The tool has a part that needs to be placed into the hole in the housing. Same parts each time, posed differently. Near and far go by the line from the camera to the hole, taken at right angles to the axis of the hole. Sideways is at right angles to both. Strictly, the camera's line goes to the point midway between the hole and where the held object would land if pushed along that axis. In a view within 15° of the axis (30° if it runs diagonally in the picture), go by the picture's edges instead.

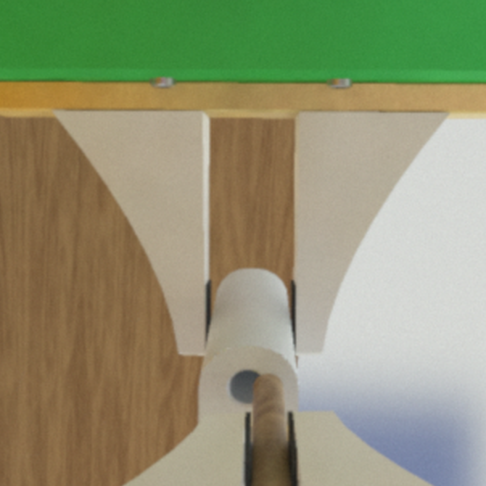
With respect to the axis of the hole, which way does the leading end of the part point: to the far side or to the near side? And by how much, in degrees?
0°

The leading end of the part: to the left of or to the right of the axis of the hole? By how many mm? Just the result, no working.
3.6 mm right

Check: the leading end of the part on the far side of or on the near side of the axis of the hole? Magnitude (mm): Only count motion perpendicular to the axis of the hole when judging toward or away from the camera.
0.1 mm to the near side

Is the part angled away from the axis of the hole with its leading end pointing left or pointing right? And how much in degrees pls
0°
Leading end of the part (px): (268, 387)
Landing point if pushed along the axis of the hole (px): (268, 387)

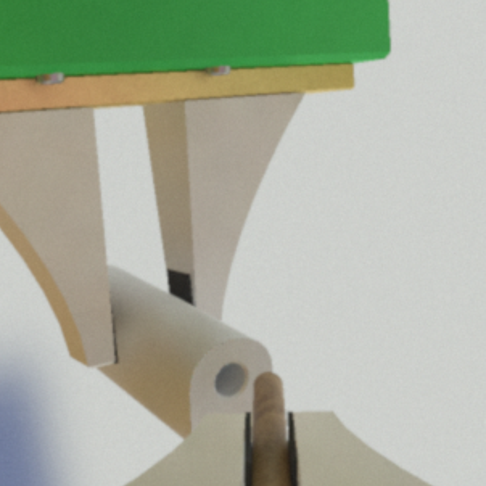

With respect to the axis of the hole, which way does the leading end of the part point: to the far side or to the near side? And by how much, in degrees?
29° to the far side

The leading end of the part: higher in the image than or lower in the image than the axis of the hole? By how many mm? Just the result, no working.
2.6 mm higher

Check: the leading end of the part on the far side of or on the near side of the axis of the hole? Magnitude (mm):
3.2 mm to the far side

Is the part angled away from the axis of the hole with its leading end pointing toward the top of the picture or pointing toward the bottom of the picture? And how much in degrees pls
19° up
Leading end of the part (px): (268, 385)
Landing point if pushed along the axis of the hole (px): (251, 375)

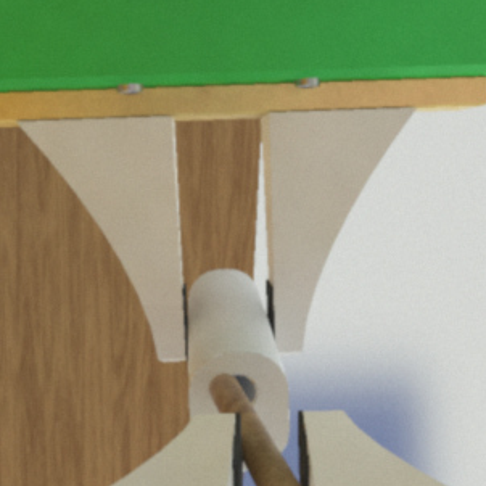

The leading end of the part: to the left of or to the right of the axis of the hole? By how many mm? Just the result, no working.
2.3 mm left

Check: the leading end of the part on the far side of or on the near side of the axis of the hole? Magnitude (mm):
1.6 mm to the near side

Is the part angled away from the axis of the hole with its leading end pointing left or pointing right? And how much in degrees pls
9° left
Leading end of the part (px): (223, 387)
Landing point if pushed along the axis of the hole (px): (223, 386)

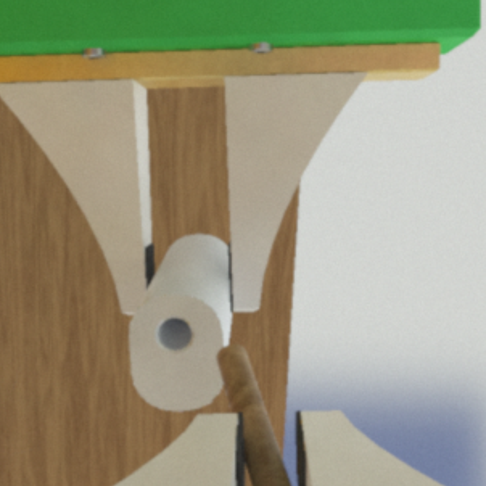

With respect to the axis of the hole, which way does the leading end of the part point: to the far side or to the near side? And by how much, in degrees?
13° to the near side

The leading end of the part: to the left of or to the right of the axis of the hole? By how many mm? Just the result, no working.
10.5 mm right

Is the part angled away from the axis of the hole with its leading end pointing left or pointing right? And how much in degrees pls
15° left
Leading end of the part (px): (231, 356)
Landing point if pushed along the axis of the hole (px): (233, 335)

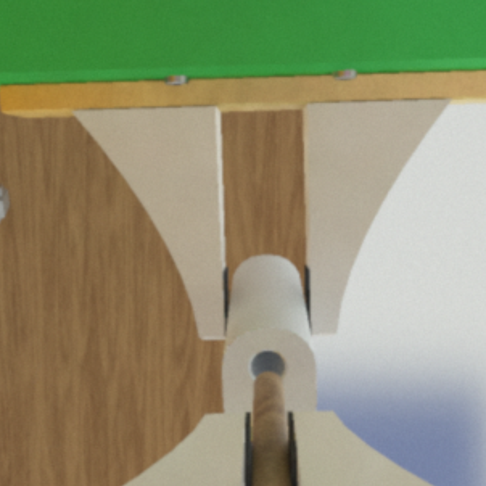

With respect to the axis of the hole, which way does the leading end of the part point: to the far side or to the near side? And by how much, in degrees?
0°

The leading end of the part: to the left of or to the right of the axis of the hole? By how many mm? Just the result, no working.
0.0 mm

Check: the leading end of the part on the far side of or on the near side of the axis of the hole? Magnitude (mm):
0.0 mm

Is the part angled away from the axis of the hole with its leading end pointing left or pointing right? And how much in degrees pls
0°
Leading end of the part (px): (268, 385)
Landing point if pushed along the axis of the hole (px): (267, 367)

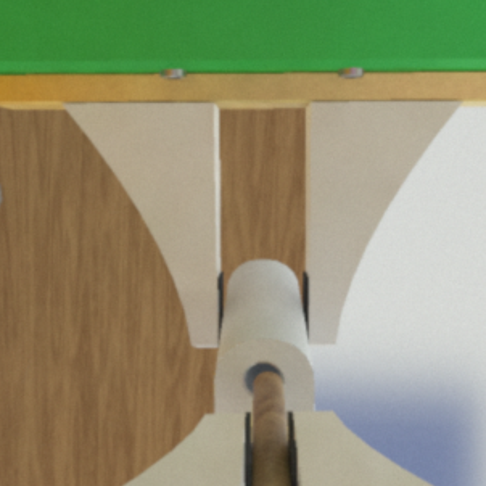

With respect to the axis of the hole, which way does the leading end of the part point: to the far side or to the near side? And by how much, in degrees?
0°

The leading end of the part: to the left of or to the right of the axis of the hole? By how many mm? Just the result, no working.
0.9 mm right

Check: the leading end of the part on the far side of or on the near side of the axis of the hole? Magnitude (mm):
0.9 mm to the far side

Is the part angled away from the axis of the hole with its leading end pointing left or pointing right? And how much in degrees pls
0°
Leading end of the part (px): (268, 385)
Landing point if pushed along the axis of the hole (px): (268, 385)

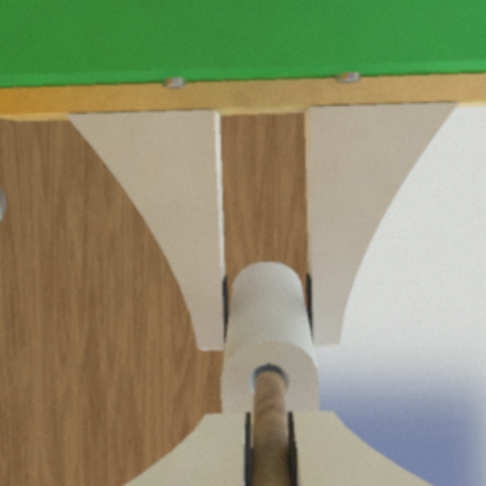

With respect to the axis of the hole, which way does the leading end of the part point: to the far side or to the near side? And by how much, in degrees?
0°

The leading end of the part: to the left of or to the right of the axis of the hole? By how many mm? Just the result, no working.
0.0 mm

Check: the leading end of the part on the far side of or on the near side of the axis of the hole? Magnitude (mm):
0.5 mm to the near side

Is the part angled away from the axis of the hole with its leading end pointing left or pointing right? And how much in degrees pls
0°
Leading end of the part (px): (269, 385)
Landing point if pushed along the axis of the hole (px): (268, 379)

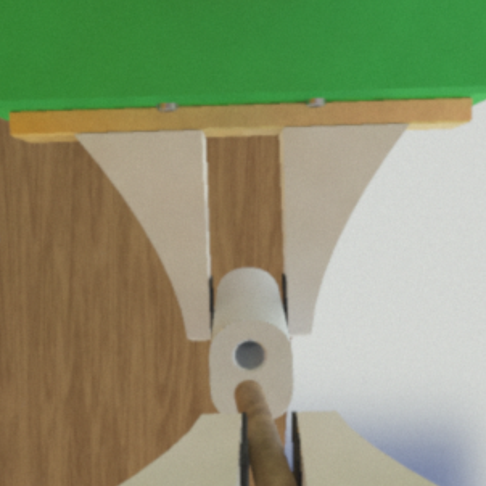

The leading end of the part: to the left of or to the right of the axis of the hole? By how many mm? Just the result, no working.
0.5 mm left

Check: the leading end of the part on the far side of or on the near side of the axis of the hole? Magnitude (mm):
1.4 mm to the near side

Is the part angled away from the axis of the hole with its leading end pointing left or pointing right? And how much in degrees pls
5° left
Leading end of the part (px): (248, 394)
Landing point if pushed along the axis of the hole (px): (247, 349)
